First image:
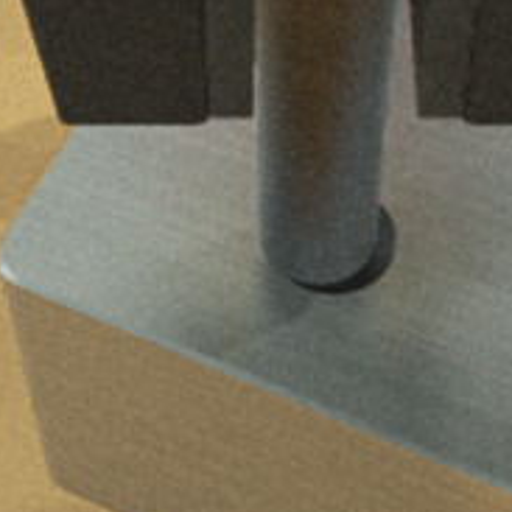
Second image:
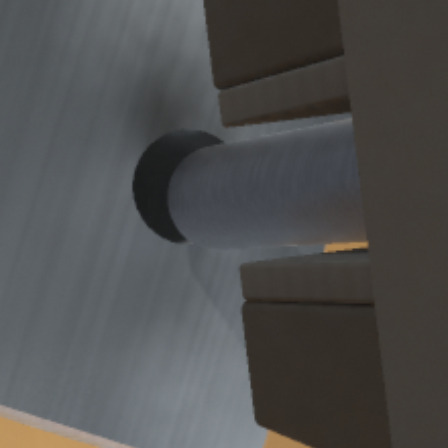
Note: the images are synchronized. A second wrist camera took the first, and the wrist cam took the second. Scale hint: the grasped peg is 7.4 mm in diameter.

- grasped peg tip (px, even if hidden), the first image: (316, 237)
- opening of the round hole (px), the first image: (332, 238)
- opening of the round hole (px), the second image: (188, 186)
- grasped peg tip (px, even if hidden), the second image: (213, 198)
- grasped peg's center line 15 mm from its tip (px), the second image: (319, 185)
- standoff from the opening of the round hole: 1.7 mm
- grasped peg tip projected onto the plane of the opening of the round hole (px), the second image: (203, 199)
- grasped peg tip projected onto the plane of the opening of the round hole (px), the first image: (316, 251)

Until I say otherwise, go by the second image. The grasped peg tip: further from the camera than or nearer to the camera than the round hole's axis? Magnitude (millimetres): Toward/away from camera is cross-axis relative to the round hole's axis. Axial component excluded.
further, 1.0 mm

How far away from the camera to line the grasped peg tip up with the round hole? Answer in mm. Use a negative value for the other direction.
-1.0

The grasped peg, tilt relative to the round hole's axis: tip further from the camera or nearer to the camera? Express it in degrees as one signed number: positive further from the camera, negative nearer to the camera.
-3

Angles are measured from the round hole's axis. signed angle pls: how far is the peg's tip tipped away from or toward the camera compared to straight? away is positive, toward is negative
-3°

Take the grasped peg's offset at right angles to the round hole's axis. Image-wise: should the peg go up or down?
Up

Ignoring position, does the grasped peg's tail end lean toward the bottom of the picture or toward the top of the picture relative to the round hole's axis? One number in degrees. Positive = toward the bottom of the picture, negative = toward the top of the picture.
0

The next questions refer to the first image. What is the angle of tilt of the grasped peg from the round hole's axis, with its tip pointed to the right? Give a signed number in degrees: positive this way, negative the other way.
0
